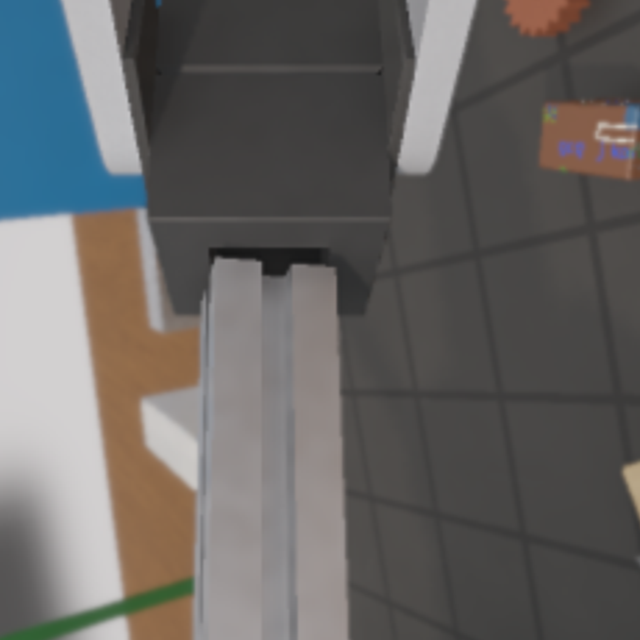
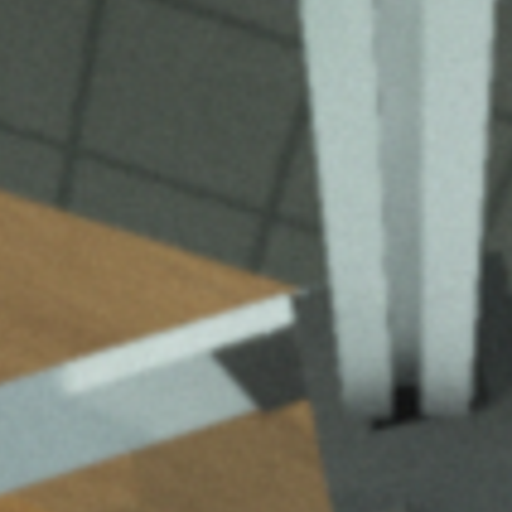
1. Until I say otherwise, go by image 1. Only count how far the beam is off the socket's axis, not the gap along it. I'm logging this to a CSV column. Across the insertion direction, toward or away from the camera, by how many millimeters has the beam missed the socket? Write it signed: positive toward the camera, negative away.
1.6

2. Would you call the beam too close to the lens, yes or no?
Yes

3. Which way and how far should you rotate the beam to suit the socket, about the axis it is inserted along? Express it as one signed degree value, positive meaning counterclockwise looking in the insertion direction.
+11°

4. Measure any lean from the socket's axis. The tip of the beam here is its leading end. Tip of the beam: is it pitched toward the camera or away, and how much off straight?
Toward, 2°
